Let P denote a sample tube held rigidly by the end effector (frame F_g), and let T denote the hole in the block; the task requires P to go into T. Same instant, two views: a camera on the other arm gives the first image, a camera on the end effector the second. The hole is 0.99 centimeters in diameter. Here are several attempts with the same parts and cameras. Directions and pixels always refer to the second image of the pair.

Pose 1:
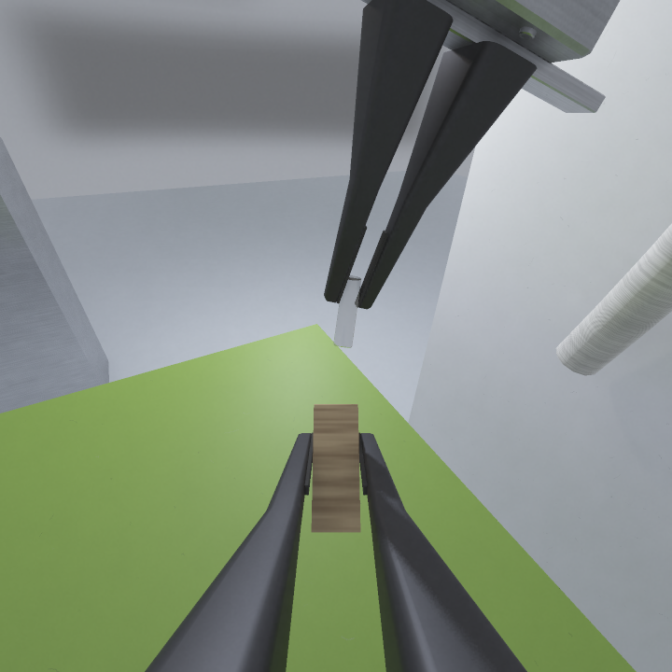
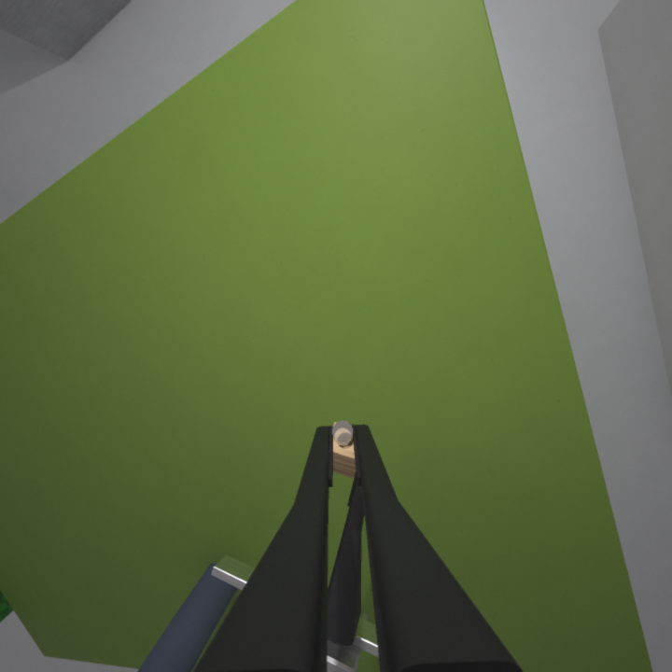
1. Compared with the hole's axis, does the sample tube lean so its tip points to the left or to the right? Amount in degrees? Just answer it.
1° left
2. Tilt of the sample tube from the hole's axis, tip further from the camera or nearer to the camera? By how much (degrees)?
16° further
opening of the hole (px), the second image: (345, 440)

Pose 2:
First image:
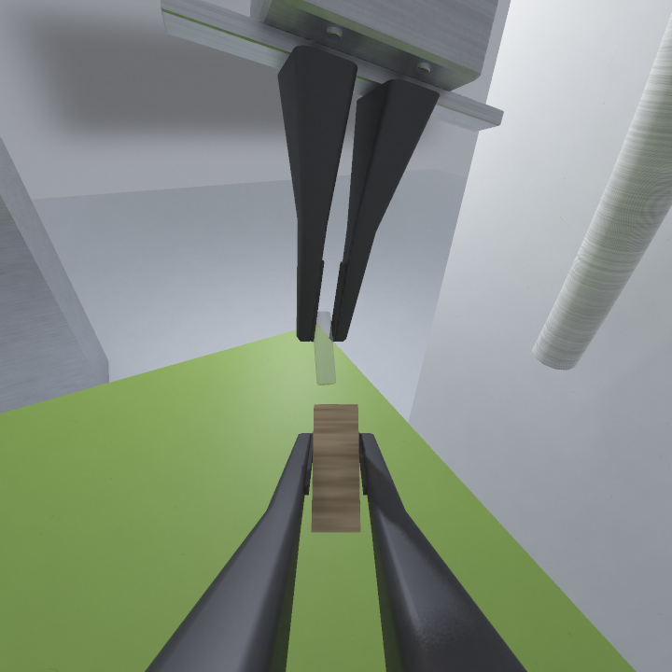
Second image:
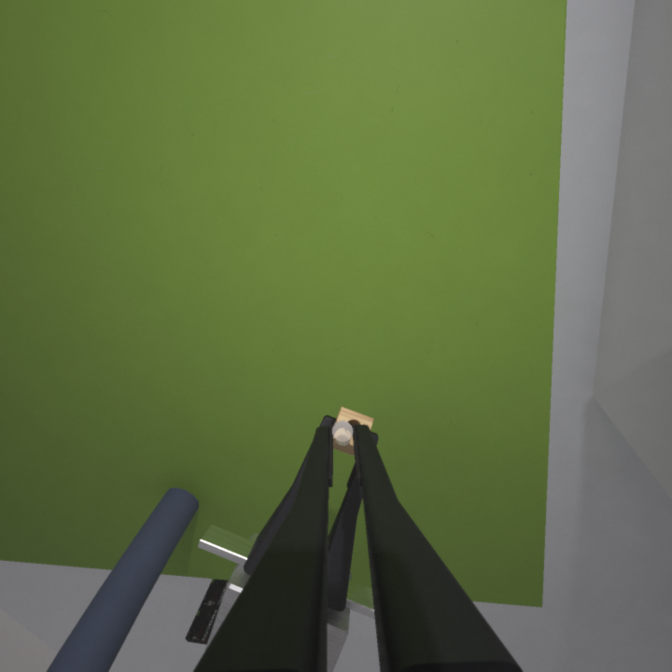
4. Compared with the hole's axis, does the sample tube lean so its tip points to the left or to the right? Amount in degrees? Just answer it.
6° right
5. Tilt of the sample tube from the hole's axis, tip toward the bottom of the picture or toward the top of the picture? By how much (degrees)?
2° up
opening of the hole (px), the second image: (353, 428)

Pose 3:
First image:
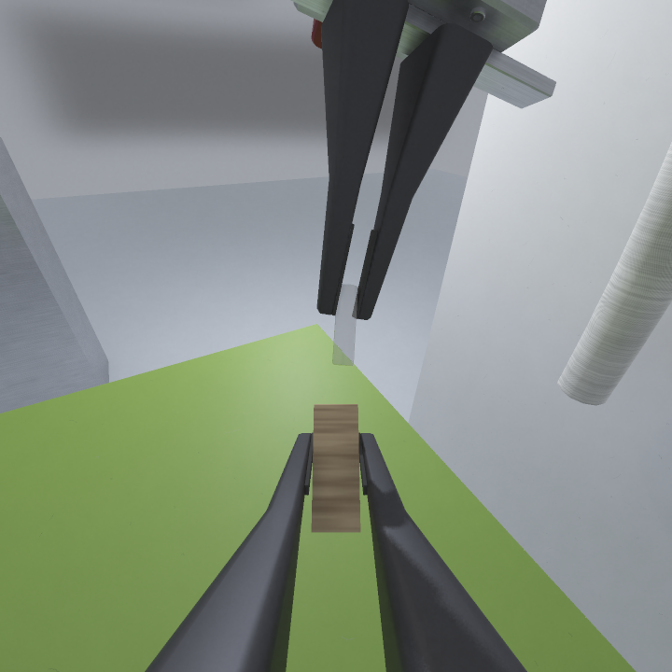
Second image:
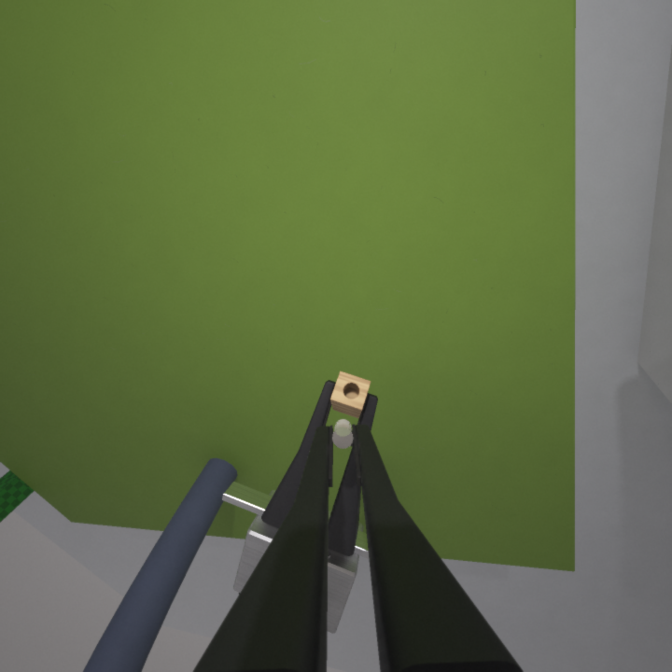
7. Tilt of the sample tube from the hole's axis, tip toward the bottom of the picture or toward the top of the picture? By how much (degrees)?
11° up
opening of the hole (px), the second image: (351, 390)

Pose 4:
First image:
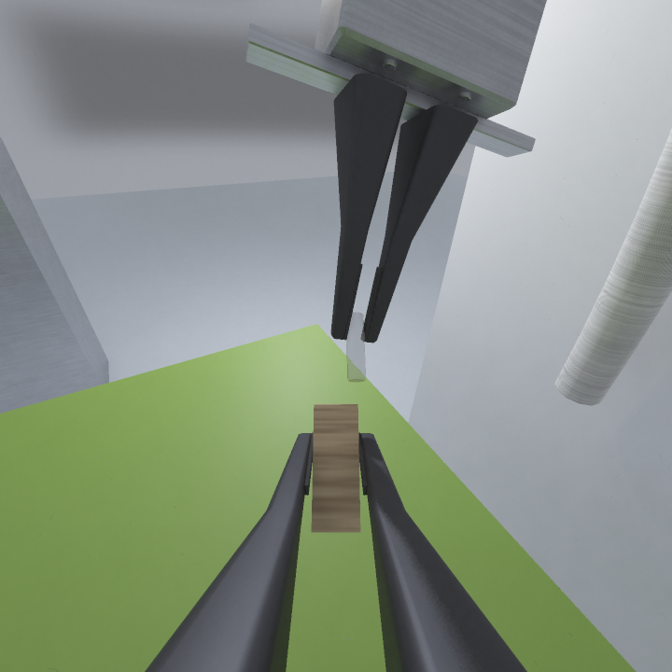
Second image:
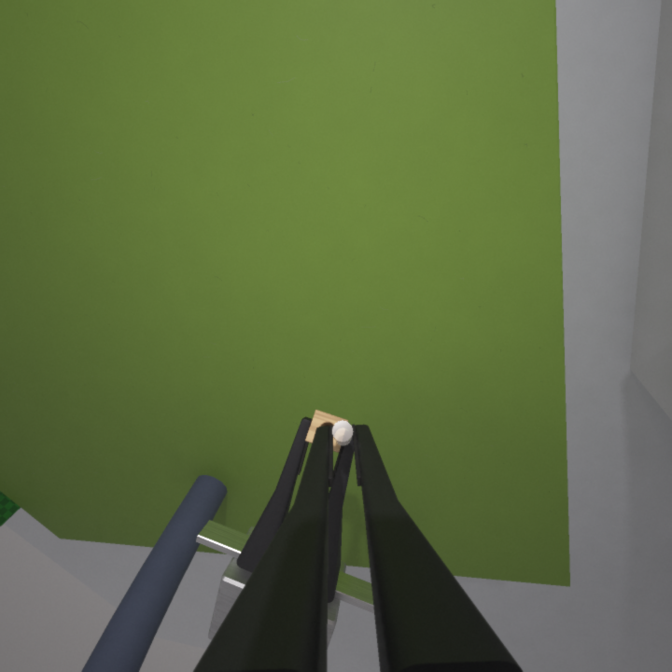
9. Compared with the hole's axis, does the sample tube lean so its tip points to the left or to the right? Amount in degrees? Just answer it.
0°
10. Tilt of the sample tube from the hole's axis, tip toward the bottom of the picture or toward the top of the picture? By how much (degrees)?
1° down
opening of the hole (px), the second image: (327, 430)

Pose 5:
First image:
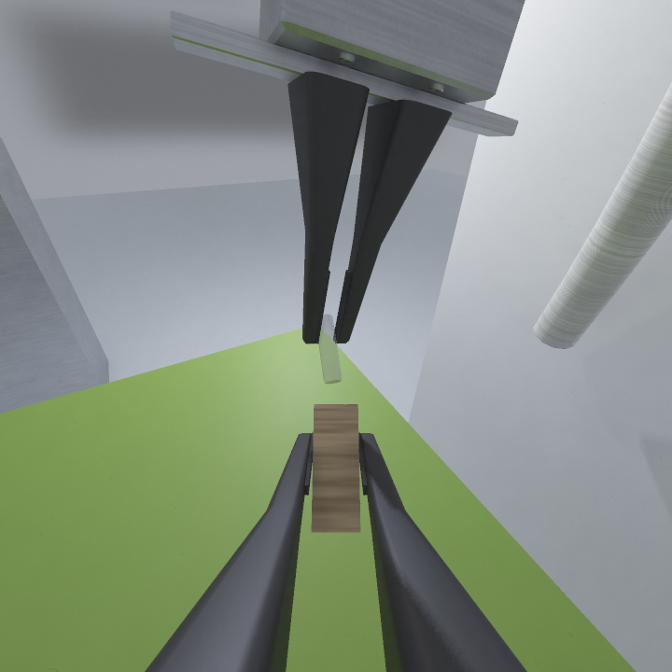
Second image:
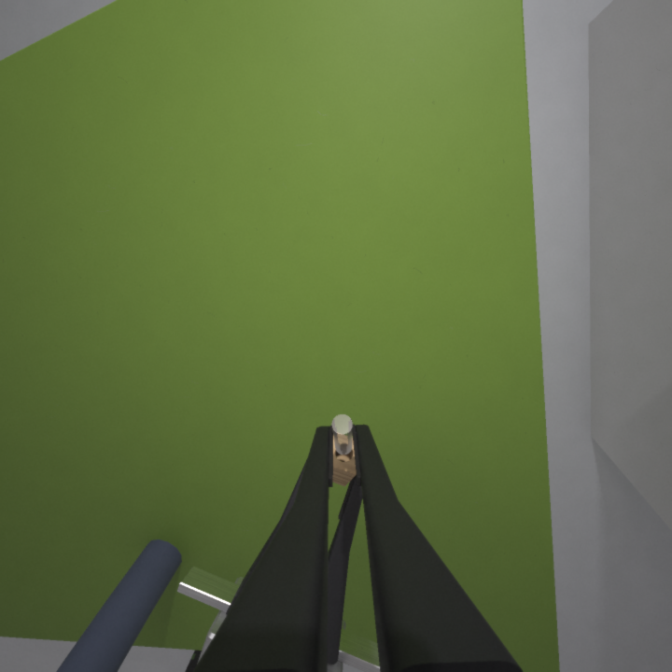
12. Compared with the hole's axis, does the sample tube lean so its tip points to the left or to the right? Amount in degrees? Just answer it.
8° right
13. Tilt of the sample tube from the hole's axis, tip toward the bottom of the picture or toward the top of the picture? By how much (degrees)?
3° down
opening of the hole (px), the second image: (344, 452)

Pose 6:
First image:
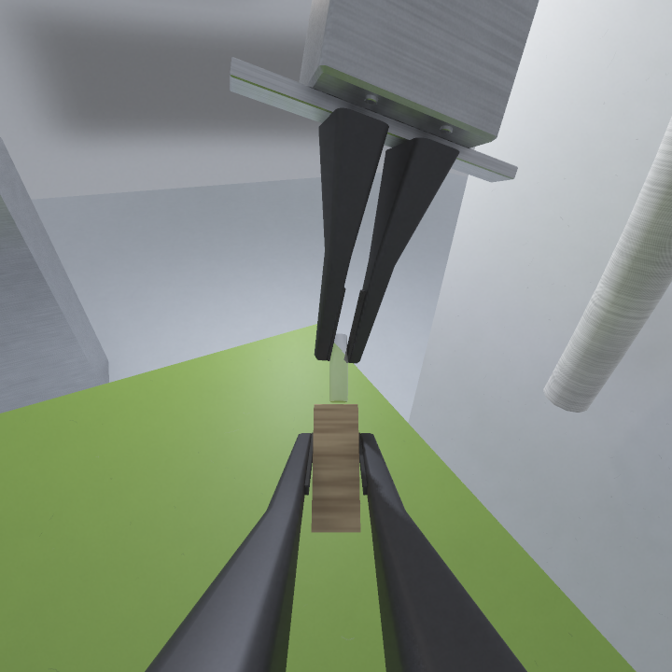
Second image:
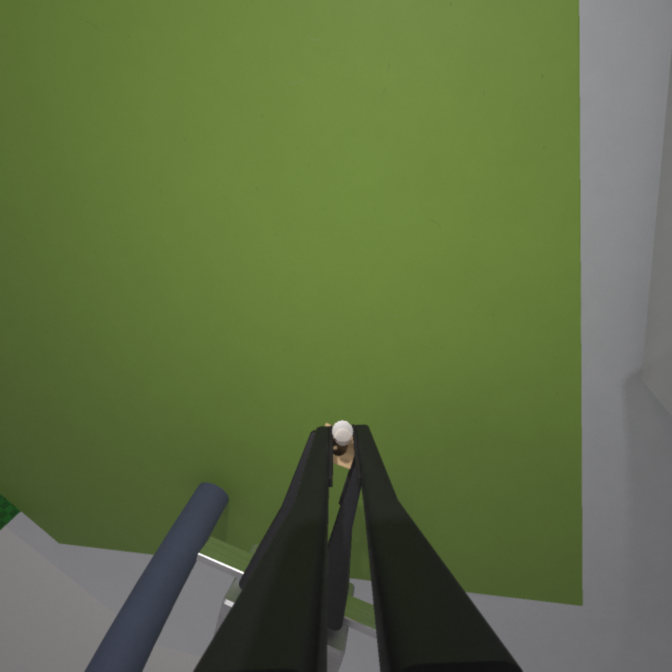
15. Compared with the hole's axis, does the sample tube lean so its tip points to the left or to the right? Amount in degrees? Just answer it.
0°
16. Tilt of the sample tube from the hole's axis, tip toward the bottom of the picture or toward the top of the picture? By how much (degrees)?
0°
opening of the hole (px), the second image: (338, 446)
